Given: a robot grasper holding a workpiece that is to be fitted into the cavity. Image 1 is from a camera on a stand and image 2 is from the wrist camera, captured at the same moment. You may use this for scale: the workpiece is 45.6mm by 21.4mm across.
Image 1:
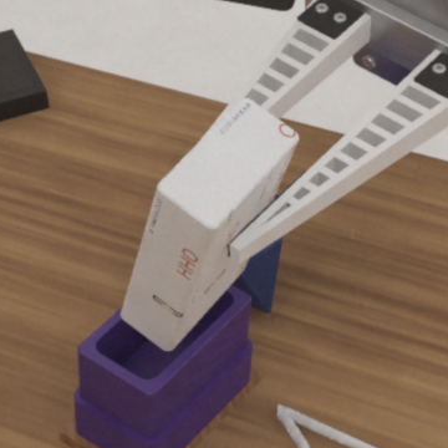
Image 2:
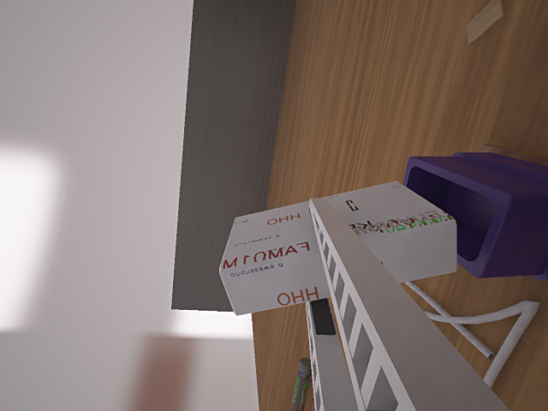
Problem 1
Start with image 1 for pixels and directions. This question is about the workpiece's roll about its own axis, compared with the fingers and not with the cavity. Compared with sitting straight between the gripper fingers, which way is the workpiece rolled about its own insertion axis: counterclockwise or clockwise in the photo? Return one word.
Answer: counterclockwise
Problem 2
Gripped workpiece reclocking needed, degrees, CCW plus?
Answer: -5°
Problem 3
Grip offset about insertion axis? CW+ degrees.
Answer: -5°
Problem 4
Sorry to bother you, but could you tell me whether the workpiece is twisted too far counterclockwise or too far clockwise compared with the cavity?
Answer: Counterclockwise
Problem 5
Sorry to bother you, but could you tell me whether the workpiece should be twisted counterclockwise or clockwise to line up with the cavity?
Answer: Clockwise
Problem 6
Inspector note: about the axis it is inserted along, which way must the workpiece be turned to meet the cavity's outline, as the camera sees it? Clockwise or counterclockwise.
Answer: clockwise
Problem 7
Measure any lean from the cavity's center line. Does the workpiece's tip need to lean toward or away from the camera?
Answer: It needs to lean toward the camera.
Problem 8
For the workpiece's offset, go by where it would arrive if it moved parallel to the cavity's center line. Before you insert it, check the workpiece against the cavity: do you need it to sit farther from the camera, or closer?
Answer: Closer
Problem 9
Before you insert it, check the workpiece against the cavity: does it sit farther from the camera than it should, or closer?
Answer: Farther
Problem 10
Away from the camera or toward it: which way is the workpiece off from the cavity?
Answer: away
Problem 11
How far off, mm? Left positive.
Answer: -6 mm
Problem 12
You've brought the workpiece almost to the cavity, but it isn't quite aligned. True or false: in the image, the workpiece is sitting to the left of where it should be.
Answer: False
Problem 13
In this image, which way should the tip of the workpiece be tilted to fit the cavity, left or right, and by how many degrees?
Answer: Right, 9 degrees
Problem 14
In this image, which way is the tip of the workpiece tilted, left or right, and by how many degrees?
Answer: Left, 9 degrees
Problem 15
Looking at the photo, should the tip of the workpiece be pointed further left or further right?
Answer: It should be pointed further right.
